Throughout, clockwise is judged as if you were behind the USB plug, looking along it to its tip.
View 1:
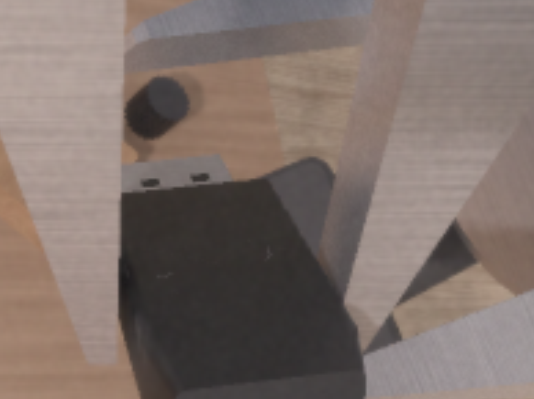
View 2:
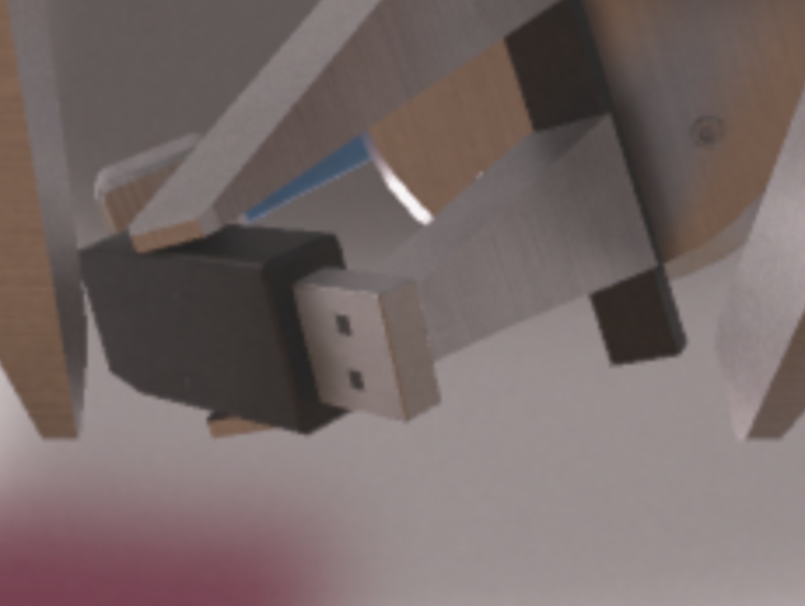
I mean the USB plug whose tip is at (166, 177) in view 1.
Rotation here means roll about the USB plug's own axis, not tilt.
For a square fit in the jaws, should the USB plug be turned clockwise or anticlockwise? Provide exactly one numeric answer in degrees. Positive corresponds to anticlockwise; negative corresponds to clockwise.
-3
